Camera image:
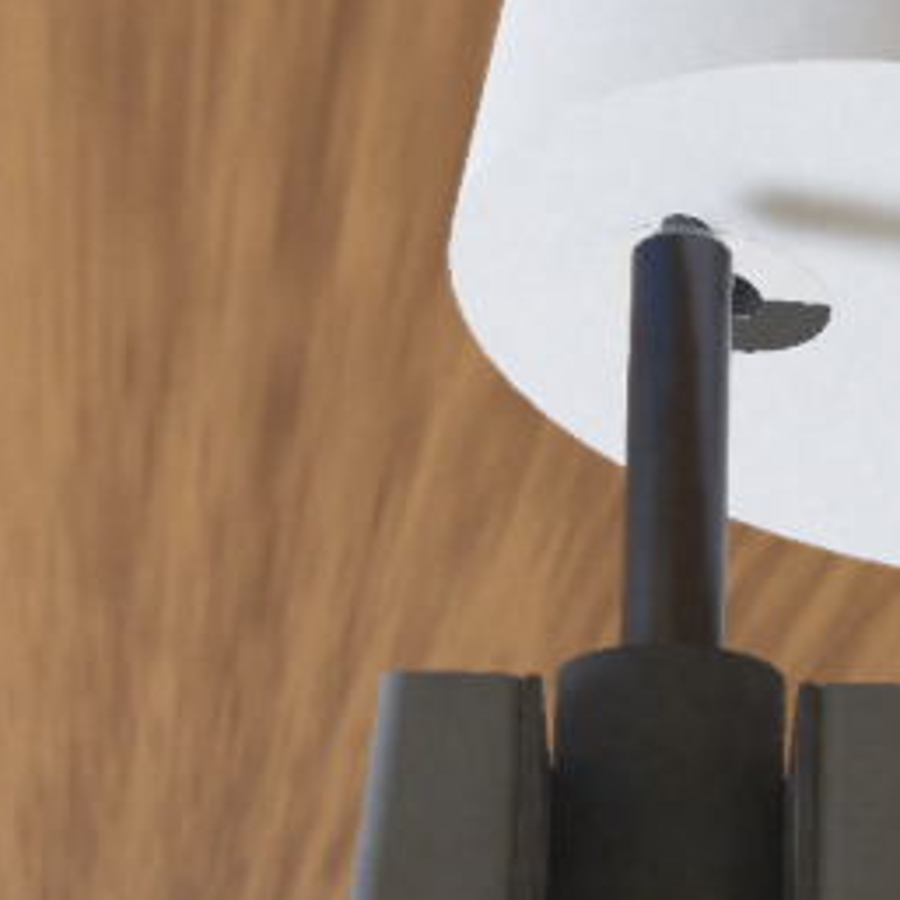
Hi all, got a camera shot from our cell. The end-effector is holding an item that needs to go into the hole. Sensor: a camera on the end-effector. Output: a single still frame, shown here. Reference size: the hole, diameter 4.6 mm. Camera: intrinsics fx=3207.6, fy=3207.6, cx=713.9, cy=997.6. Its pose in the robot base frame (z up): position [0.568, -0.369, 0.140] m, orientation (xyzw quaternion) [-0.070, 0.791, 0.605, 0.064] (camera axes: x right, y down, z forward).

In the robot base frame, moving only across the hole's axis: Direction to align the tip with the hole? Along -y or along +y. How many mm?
+y, 8 mm
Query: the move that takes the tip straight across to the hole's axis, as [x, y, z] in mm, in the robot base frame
[-0.9, 7.6, 0.0]
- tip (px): (682, 241)
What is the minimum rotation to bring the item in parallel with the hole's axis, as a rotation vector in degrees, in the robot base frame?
[2, 9, 0]
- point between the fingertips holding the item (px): (668, 778)
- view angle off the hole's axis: 63 deg
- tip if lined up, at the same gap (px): (698, 335)
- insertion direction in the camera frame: [0.19, -0.95, 0.26]
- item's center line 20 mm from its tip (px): (669, 732)
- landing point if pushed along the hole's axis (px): (692, 195)
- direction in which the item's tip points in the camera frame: [0.02, -0.97, 0.22]
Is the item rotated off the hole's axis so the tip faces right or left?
left
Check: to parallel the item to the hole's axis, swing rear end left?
yes
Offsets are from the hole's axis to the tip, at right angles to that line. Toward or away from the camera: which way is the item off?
Toward the camera
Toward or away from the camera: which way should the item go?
Away from the camera
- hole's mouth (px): (708, 290)
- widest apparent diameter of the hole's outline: 110 px
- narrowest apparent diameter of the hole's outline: 51 px
